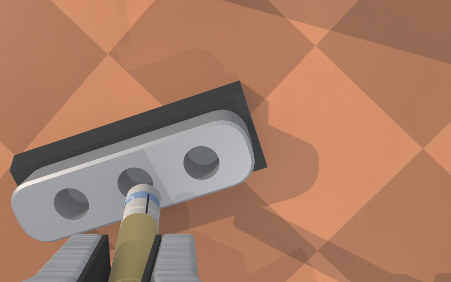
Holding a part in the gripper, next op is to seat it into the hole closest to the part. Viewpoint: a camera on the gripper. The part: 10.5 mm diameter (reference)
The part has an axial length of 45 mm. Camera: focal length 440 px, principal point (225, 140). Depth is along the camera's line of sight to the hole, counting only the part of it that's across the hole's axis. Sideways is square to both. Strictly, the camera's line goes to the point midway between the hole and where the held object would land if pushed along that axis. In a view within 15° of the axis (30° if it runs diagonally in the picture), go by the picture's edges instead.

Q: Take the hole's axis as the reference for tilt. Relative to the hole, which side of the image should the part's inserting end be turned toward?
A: Right
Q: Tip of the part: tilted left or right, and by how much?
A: Left by 7°
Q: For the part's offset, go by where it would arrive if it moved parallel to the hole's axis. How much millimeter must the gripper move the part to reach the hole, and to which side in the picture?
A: 4.2 mm to the left
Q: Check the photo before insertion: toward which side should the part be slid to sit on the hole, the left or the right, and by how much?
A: The left, 4.2 mm
